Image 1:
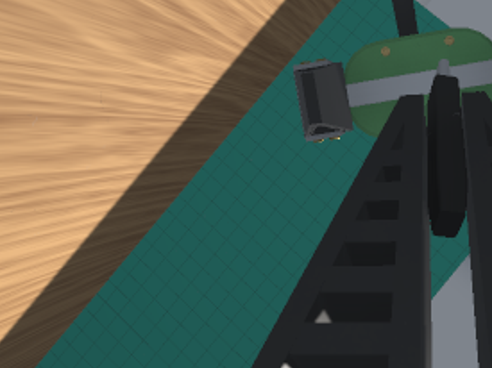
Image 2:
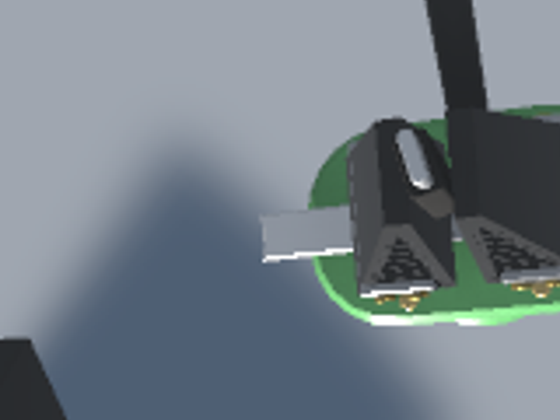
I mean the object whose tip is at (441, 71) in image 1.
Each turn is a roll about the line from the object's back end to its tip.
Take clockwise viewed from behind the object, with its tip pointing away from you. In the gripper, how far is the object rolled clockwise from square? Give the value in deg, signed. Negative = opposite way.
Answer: 14
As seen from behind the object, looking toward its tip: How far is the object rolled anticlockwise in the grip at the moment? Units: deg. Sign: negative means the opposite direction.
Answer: -14
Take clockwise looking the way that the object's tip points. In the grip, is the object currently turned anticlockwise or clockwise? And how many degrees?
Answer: clockwise, 14°
